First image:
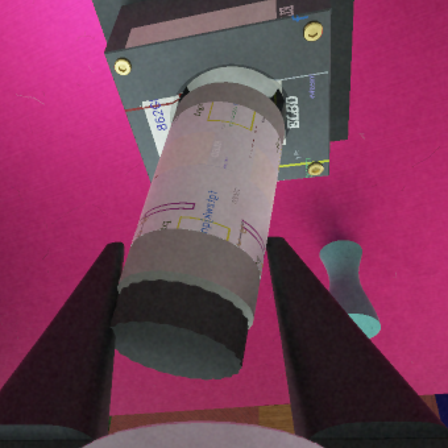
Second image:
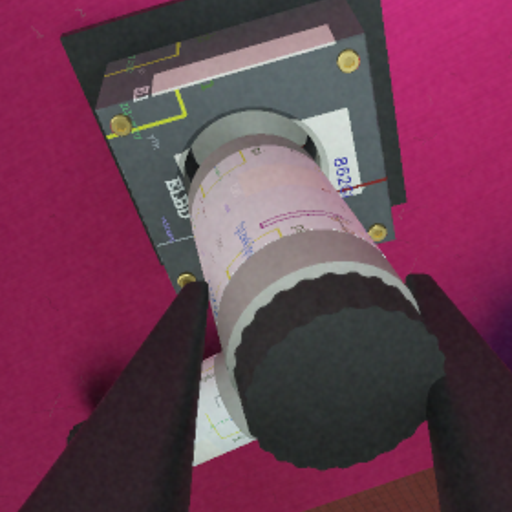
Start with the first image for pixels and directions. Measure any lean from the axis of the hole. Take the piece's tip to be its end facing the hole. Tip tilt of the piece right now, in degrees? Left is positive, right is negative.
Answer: -7.1°
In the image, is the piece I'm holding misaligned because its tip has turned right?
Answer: Yes
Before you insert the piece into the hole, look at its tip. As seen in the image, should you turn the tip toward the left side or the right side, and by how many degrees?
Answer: The left side, 7.1 degrees
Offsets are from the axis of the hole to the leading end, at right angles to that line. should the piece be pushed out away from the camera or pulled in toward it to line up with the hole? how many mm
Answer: pushed out away from the camera, 2.7 mm
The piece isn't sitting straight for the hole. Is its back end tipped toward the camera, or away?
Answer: Away
